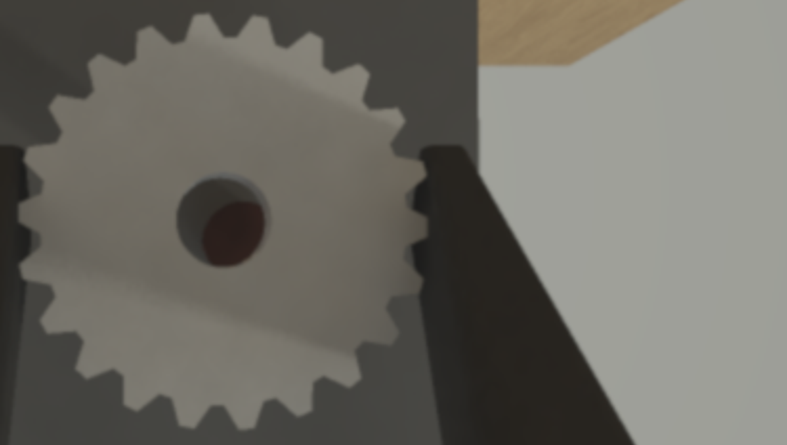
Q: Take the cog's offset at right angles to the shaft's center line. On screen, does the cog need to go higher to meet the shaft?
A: No
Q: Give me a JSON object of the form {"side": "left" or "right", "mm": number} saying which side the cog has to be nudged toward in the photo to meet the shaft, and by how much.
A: {"side": "right", "mm": 3.1}
